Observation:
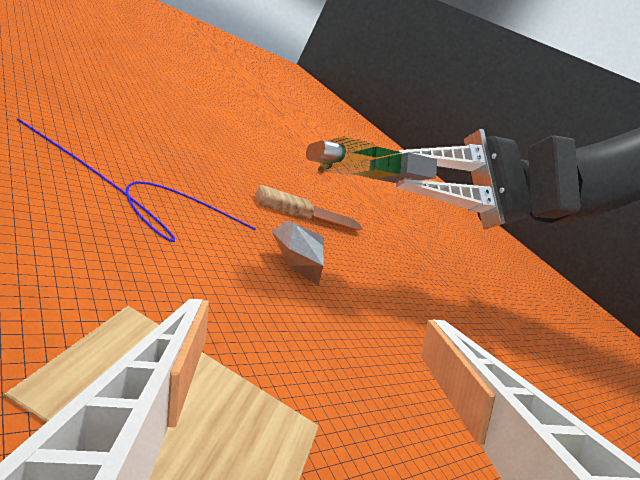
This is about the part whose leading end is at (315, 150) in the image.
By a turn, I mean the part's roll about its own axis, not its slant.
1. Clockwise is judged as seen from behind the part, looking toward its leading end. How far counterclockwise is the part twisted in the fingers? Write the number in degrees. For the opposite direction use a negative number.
17
